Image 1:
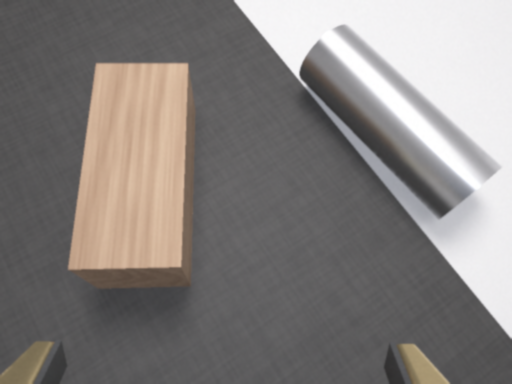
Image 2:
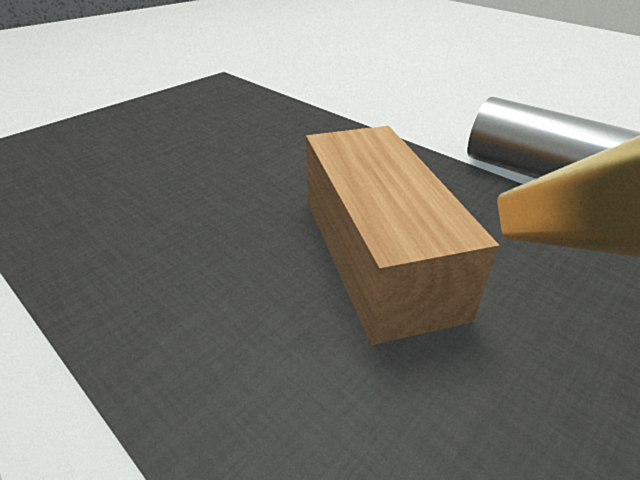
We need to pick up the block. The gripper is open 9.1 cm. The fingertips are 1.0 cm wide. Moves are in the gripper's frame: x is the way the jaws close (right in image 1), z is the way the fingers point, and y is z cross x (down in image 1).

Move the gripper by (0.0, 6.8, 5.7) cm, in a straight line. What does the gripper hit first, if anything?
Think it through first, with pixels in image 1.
Path of the gripper's tip: (227, 353) to (231, 362)
Height above the table: 8.3 cm to -0.6 cm
After 8.0 cm, a finger hits the table at (333, 370).
Answer: The table
